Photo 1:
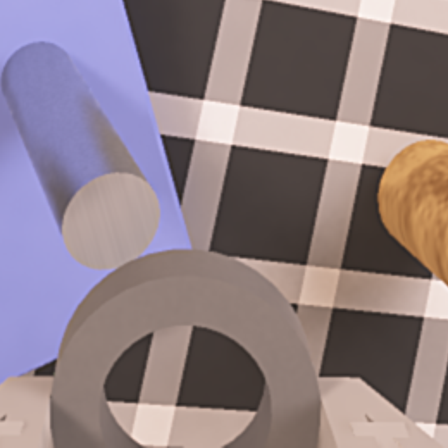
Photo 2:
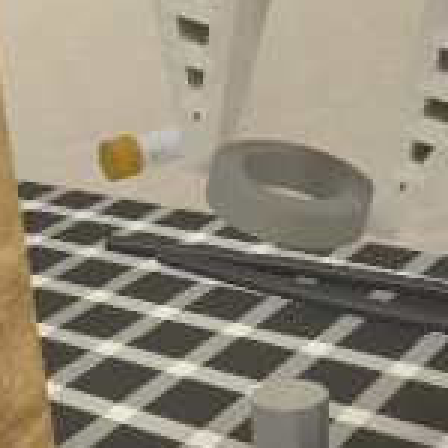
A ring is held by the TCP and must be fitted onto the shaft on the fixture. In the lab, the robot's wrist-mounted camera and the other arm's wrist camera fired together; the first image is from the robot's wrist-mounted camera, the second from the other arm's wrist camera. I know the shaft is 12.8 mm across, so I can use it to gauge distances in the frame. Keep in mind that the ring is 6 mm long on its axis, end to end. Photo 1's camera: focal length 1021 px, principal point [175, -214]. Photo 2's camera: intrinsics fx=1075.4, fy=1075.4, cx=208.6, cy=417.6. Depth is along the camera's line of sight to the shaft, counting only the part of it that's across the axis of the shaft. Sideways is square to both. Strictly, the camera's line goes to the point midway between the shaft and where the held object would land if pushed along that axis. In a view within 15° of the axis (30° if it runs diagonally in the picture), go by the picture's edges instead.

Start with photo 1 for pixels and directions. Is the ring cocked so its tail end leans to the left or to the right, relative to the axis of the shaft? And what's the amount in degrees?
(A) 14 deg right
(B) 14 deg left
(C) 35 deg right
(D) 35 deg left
B
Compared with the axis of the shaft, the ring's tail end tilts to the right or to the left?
Left
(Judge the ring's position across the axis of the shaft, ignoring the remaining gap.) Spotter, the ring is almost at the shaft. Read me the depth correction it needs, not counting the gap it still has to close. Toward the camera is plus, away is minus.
-1 mm
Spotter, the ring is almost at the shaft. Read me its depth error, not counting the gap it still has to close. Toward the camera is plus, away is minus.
+1 mm
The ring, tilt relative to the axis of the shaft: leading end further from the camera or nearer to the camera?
Further
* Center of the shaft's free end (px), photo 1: [111, 221]
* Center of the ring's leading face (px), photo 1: [184, 375]
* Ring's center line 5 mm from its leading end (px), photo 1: [185, 406]
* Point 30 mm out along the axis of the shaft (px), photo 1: [189, 372]
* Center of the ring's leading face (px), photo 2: [285, 210]
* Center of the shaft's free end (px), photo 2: [288, 394]
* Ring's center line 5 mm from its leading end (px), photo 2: [293, 180]
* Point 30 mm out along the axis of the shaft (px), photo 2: [281, 215]
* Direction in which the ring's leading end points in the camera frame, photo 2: [-0.18, 0.79, 0.58]
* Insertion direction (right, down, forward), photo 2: [0.07, 0.91, 0.41]
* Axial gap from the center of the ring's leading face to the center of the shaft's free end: 31 mm
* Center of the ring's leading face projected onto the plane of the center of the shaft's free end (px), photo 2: [292, 396]
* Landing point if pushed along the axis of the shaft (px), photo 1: [105, 218]
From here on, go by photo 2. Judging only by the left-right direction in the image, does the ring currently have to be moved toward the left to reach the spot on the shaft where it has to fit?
Yes
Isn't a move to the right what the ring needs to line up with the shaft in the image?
No
